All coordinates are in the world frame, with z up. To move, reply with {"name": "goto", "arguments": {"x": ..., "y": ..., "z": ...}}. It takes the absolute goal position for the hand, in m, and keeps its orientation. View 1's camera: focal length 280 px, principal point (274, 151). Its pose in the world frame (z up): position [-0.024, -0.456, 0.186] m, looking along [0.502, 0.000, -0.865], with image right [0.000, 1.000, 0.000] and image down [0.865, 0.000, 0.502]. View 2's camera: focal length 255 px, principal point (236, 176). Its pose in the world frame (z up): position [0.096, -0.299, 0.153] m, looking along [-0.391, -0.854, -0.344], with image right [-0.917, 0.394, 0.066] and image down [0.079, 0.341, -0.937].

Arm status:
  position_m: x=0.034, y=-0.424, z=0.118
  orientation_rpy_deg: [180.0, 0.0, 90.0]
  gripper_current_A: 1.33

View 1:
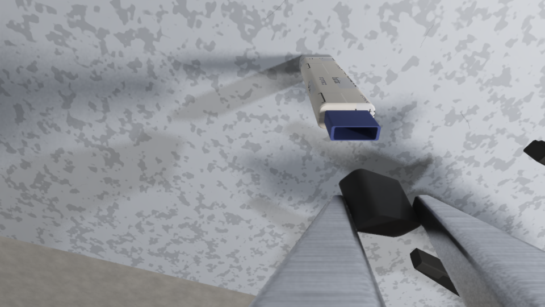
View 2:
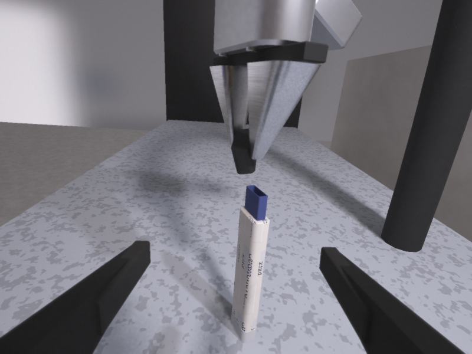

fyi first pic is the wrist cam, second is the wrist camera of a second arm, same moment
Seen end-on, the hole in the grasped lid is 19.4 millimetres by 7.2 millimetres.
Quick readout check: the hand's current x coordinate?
0.034 m
